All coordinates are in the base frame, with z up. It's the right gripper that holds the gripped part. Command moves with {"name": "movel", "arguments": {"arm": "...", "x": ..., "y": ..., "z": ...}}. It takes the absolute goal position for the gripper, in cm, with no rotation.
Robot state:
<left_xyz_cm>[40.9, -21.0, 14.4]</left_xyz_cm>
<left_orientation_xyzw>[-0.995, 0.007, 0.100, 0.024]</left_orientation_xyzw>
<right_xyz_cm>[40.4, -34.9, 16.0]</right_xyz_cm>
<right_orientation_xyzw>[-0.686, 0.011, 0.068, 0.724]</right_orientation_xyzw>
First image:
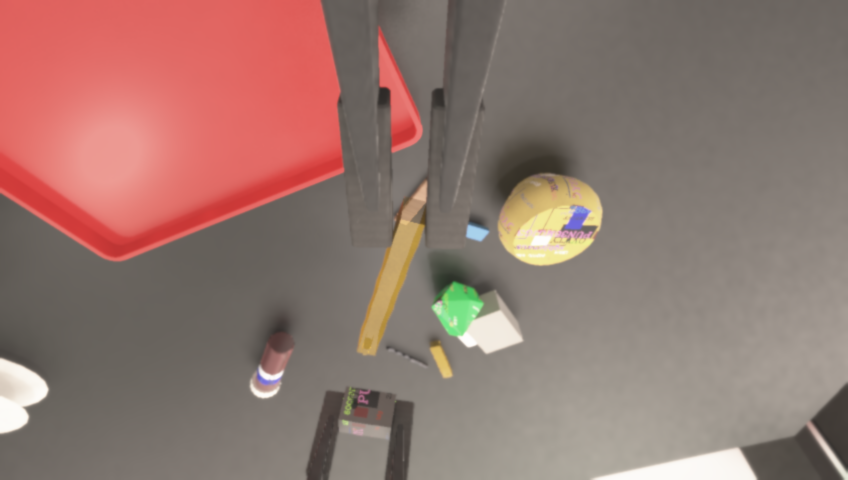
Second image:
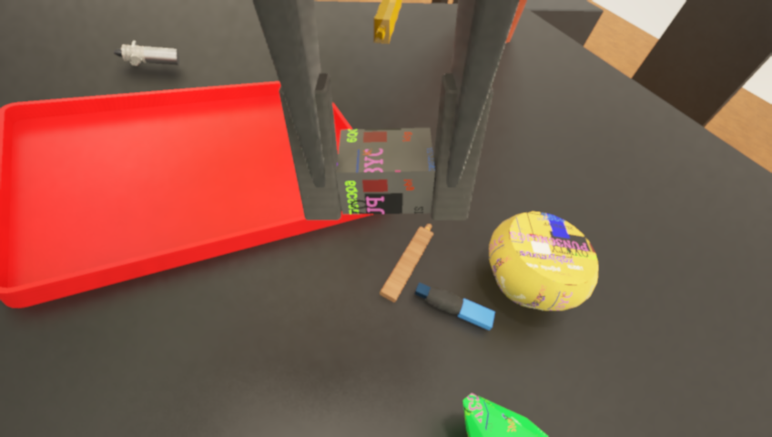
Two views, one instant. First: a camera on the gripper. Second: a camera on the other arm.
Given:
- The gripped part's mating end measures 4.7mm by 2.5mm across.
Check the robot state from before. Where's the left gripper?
[40.9, -21.0, 14.4]

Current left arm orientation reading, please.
[-0.995, 0.007, 0.100, 0.024]
